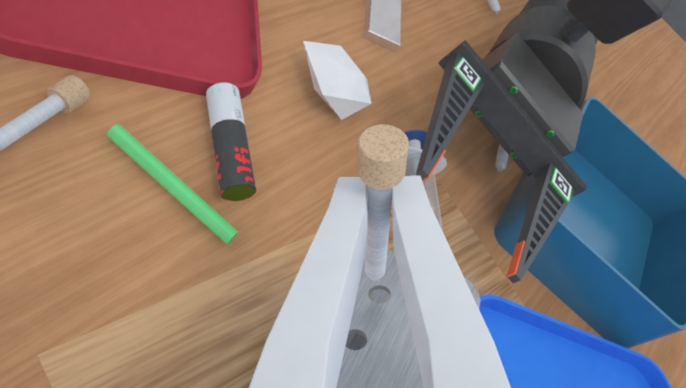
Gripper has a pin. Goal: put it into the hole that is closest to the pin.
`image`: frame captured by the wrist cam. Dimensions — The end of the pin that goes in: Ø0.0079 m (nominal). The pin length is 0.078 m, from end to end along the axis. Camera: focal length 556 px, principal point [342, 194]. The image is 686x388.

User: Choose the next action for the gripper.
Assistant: Tilt the pin's tail end 9.7° away from the viewer, pivoting on its tip. Shift the pin 2.0 mm to the right. Then guide it straight in.
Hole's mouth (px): [379, 294]
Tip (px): [374, 276]
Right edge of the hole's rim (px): [390, 294]
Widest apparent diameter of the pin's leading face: 11 px
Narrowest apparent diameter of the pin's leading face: 9 px
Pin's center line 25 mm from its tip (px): [376, 241]
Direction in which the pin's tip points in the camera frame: [0.01, 0.62, 0.79]
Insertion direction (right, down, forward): [0.04, 0.74, 0.67]
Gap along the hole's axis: 11.6 mm
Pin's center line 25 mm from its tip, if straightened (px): [374, 232]
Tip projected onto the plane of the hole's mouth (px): [374, 294]
